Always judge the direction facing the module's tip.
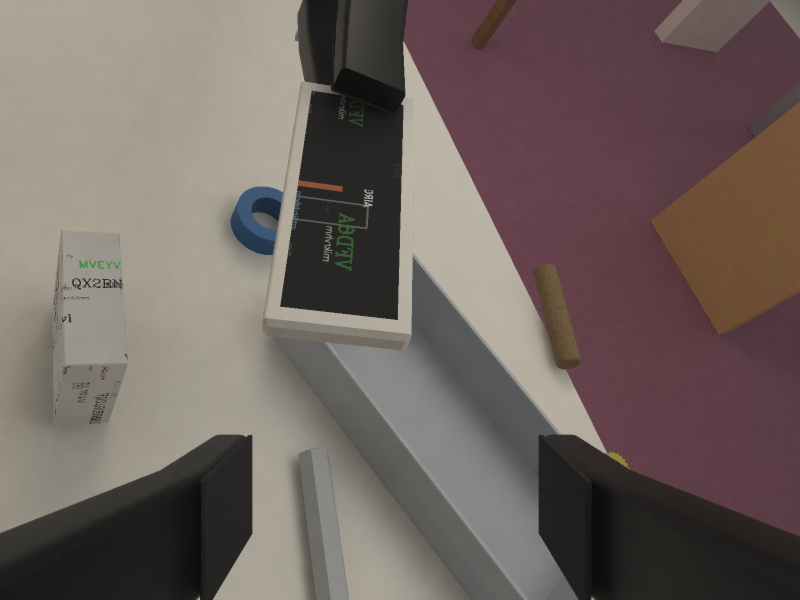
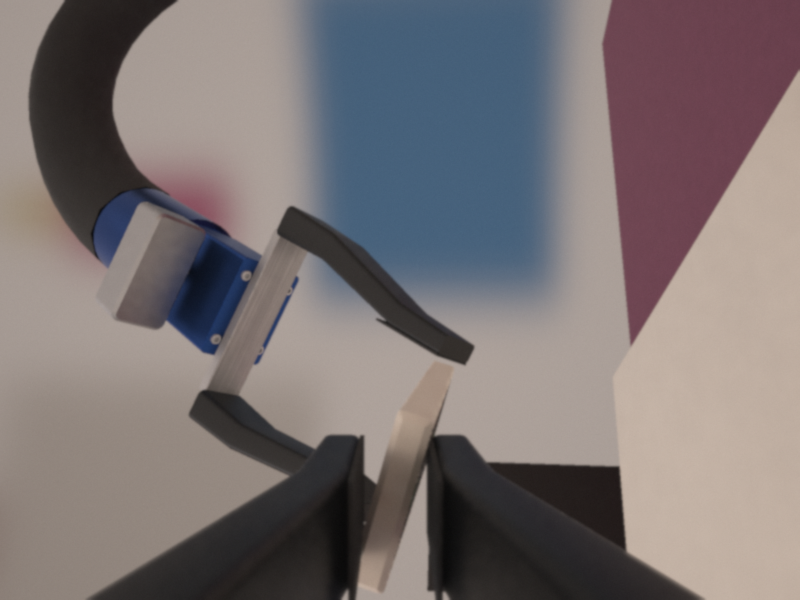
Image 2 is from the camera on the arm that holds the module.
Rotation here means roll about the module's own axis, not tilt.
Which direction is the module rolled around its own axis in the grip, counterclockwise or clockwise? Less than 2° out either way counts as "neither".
Counterclockwise
